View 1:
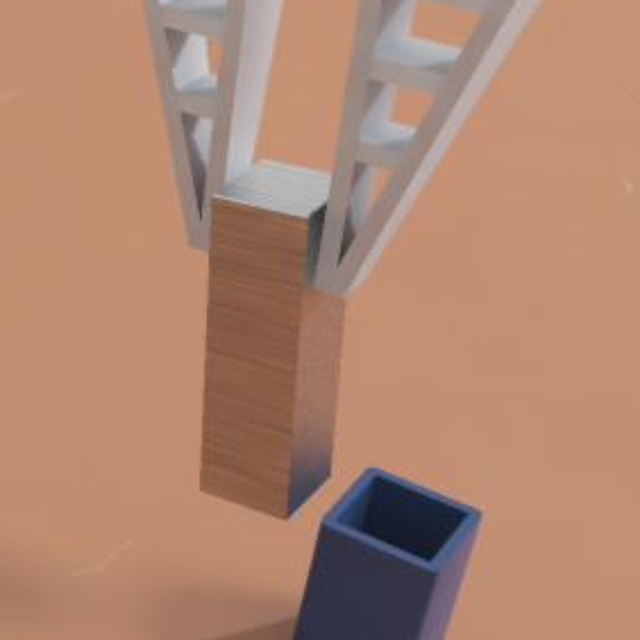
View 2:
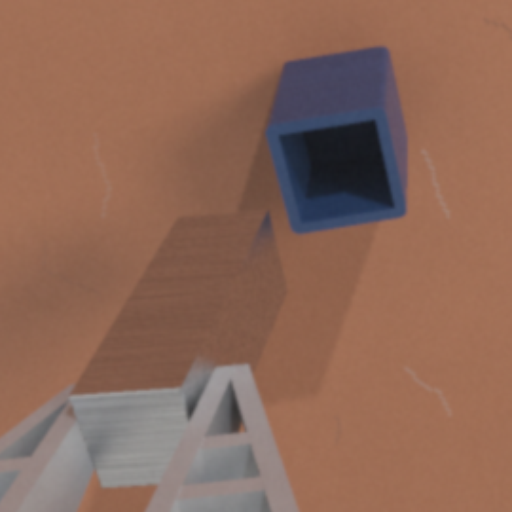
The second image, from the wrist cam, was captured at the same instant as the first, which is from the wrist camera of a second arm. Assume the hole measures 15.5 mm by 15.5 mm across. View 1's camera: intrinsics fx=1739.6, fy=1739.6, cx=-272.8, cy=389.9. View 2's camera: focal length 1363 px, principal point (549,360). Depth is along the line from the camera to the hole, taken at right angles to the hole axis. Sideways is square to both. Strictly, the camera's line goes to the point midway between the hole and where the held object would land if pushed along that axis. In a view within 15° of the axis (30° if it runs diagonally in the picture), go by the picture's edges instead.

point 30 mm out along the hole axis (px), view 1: (445,360)
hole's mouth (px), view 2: (337,172)
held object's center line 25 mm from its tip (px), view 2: (193,333)
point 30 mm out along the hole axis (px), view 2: (326,256)
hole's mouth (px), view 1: (402,517)
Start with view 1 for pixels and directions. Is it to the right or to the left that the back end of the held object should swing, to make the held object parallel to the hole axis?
right
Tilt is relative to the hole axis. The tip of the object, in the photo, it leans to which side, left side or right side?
right
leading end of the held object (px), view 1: (265,484)
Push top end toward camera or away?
toward
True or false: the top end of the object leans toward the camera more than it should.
False
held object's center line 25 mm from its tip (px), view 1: (273,348)
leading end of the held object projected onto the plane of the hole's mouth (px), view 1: (262,498)
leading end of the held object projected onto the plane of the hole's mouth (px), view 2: (236,246)
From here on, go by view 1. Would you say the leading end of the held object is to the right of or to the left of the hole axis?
left
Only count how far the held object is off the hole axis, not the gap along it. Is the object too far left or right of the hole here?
left
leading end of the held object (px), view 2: (234,253)
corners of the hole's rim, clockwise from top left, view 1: (375,474), (469,513), (430,562), (334,520)
